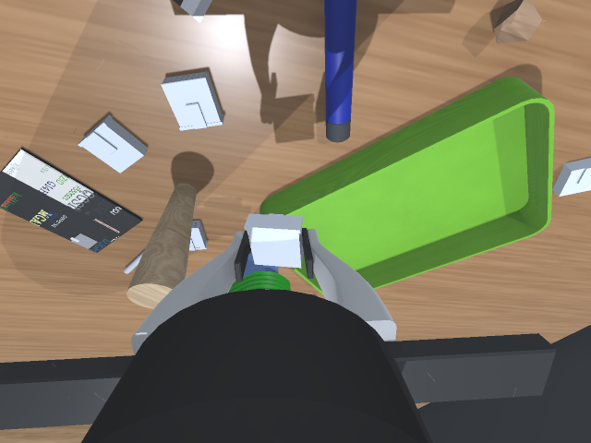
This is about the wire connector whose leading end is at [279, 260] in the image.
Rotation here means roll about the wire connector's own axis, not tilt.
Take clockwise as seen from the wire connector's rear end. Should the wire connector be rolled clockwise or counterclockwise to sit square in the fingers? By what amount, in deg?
11 degrees counterclockwise
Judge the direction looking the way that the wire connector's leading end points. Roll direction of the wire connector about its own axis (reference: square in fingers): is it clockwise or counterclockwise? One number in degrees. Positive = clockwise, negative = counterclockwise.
11
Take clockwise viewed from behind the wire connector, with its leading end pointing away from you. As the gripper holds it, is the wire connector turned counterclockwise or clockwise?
clockwise
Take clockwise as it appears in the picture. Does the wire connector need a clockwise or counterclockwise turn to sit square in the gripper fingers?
counterclockwise
